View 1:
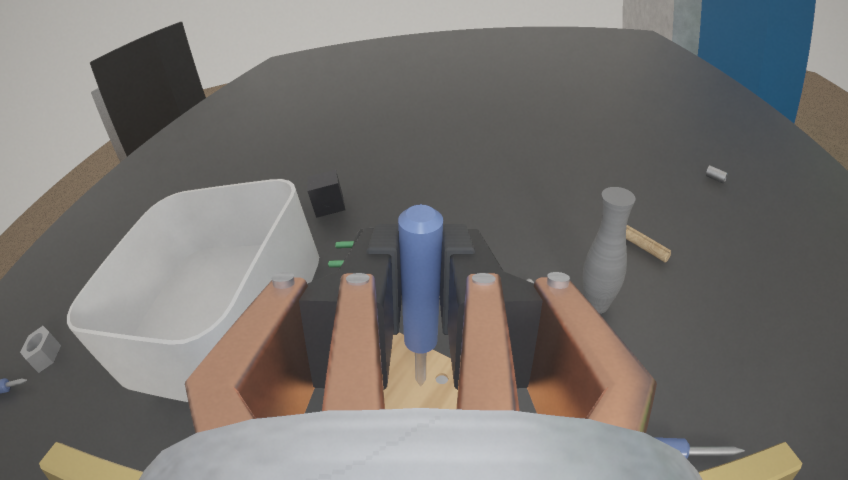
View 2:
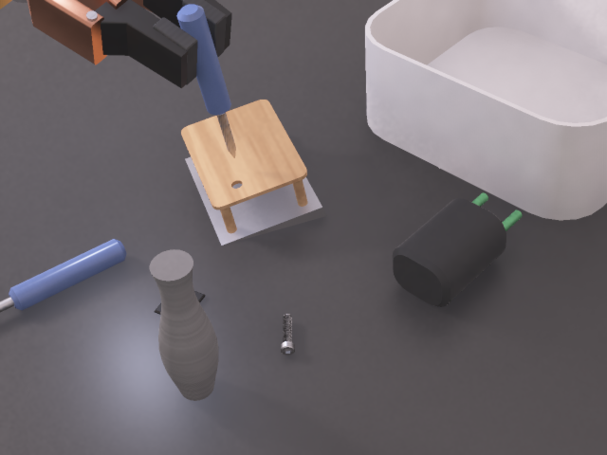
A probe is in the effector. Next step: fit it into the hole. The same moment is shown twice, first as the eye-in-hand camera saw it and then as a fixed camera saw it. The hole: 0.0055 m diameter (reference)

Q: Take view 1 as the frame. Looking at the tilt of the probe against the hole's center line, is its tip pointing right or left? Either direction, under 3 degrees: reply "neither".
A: neither
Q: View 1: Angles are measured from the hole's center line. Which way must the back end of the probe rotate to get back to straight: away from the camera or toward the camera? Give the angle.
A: Toward the camera, 2°
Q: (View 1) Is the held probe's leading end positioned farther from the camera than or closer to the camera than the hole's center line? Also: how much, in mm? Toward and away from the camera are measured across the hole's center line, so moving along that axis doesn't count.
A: 7 mm closer
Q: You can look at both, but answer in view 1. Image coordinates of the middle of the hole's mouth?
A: [441, 378]
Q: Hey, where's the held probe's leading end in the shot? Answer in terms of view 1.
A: [420, 386]
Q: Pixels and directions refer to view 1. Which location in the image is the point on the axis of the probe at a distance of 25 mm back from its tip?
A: [420, 352]
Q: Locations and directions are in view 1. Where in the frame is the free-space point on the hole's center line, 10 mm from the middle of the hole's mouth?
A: [442, 367]
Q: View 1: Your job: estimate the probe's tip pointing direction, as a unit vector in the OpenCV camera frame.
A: [0.00, 0.77, 0.64]
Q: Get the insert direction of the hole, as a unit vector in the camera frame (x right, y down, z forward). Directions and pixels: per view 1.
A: [0.03, 0.75, 0.66]
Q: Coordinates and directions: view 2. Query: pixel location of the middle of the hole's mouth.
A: [236, 184]
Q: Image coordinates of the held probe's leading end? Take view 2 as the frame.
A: [234, 157]
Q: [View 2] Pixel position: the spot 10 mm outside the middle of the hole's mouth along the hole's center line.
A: [232, 169]
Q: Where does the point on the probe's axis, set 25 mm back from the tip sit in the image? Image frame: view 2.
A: [222, 119]
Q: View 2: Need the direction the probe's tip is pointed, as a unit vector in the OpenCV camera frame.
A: [0.16, 0.66, 0.73]
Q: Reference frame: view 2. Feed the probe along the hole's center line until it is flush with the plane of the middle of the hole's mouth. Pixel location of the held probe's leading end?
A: [237, 168]
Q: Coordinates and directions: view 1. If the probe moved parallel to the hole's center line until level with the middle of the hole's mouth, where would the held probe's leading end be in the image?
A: [421, 393]
